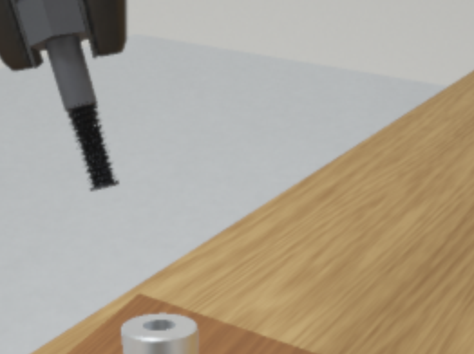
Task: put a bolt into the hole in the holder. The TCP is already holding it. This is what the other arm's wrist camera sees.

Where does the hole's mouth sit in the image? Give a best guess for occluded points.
(159, 325)
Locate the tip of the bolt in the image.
(104, 187)
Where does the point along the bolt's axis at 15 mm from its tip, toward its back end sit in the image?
(76, 91)
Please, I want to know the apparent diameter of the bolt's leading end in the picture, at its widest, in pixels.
31
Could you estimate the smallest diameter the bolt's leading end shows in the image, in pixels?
1
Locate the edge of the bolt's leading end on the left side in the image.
(89, 191)
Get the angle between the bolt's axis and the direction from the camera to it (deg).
88
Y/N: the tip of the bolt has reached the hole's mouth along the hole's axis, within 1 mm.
no
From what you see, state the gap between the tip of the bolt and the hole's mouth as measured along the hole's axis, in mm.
22
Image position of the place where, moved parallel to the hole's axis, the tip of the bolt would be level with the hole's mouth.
(117, 305)
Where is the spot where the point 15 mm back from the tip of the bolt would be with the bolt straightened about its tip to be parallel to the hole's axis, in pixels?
(94, 89)
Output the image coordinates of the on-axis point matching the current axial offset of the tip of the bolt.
(151, 194)
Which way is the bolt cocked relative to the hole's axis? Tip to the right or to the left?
right
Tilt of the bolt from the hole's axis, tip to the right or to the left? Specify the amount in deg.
12 deg right
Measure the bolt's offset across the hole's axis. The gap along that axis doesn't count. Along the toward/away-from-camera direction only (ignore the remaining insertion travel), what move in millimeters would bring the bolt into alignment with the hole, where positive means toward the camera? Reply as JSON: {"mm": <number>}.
{"mm": 14}
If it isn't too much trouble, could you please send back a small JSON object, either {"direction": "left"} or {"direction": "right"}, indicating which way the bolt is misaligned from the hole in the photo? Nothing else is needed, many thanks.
{"direction": "left"}
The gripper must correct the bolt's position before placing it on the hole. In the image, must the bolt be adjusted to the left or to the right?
To the right
